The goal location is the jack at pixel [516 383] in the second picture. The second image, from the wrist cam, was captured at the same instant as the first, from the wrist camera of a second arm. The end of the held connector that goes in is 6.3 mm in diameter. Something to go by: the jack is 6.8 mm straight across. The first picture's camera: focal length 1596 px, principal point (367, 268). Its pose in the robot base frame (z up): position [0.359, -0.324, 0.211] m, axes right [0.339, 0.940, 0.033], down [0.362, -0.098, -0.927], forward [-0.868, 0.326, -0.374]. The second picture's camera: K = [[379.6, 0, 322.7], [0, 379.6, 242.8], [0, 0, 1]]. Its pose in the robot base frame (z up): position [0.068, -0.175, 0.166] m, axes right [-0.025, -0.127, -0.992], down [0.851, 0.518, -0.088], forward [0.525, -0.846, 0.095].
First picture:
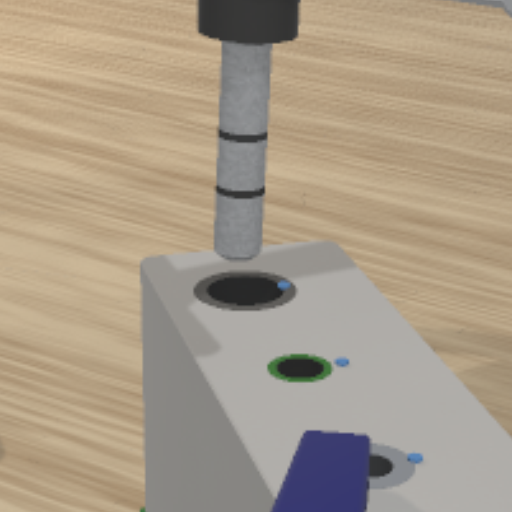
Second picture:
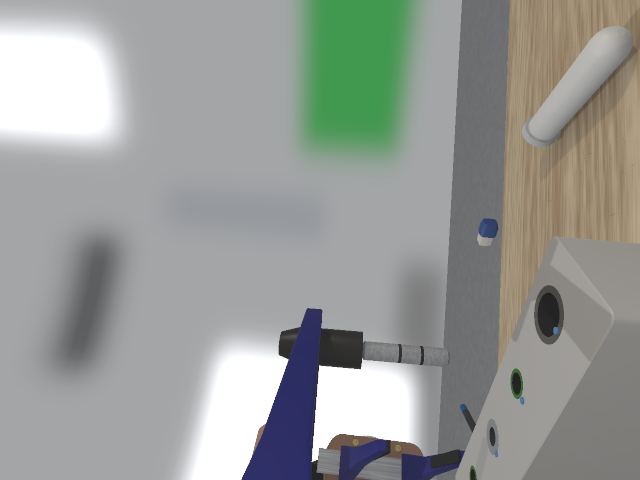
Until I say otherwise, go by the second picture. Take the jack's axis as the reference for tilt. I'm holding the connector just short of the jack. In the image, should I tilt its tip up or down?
Down

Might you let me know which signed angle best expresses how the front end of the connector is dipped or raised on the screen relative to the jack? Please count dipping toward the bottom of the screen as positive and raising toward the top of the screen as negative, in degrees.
-2°

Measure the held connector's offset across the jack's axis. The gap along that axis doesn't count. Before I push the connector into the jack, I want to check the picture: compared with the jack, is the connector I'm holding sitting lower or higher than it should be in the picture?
higher

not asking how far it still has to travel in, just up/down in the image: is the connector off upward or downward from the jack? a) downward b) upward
b

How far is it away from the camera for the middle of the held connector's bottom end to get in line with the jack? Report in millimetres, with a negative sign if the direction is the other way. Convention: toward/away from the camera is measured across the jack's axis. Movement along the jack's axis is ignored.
-8.6

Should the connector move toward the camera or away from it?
toward
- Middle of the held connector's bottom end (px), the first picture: (237, 255)
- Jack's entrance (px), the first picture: (300, 368)
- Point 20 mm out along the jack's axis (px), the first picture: (302, 235)
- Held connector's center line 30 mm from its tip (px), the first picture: (247, 32)
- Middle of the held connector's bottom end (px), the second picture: (448, 357)
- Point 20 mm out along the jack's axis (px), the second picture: (451, 375)
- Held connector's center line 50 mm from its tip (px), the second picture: (304, 345)
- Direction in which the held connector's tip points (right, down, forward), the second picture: [1.00, 0.07, -0.05]
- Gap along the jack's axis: 19.0 mm
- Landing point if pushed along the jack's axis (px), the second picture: (505, 364)
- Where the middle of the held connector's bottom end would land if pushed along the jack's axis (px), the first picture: (236, 384)

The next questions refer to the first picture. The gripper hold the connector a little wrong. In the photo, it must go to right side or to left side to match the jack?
Right side

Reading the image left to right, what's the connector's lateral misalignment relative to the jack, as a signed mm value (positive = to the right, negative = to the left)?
-8.7 mm
